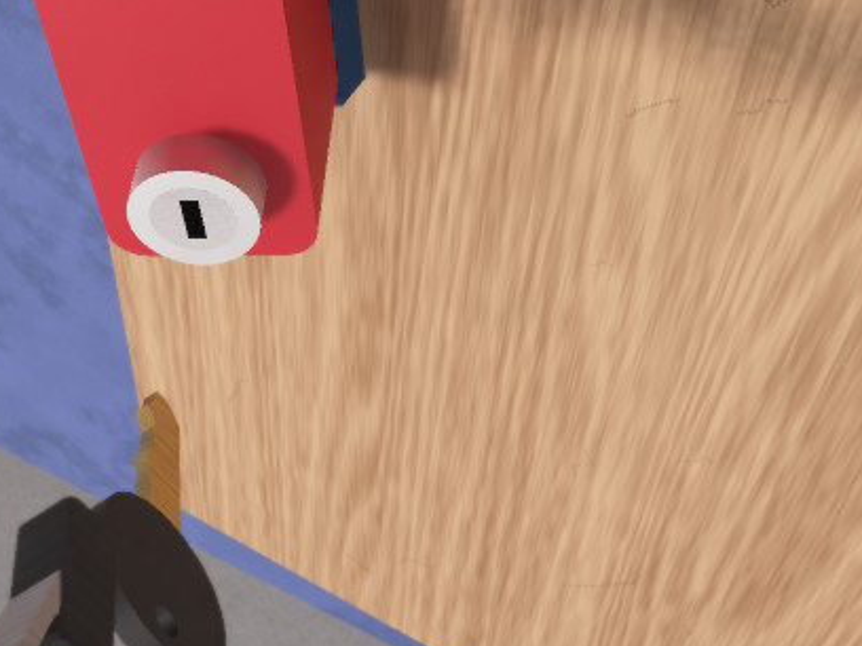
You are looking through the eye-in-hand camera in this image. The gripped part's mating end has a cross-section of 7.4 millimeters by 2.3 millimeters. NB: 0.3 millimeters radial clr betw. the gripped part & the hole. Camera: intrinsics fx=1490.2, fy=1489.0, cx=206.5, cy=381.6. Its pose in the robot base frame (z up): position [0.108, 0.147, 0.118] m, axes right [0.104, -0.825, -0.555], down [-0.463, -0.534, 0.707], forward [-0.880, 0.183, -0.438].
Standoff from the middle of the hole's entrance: 33.2 mm
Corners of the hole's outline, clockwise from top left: (178, 200), (198, 200), (207, 238), (188, 238)
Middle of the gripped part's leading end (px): (155, 400)
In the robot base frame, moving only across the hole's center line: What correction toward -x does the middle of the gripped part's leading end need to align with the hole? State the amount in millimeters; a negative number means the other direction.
-0.6
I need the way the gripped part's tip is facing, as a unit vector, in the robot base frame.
[-0.48, 0.47, -0.74]
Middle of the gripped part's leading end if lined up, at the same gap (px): (157, 397)
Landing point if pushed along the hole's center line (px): (191, 222)
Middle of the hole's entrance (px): (193, 219)
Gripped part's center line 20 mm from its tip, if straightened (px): (130, 525)
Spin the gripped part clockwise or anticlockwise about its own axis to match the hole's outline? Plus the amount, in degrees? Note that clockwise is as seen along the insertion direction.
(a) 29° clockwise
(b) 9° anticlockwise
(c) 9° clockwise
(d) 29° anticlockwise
a
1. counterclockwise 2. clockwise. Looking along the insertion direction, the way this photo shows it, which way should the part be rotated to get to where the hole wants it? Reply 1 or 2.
2
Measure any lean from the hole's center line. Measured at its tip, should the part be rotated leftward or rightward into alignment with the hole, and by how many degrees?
Rightward, 6°
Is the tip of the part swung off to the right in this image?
No.
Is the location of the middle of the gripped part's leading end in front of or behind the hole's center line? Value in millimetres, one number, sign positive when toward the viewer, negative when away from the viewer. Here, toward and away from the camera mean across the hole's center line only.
-0.6
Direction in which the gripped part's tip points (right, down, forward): [-0.03, -0.56, 0.83]
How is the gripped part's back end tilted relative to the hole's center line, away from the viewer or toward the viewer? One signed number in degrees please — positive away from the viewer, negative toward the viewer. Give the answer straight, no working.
-21
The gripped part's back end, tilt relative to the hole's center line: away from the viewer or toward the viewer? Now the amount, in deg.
21° toward
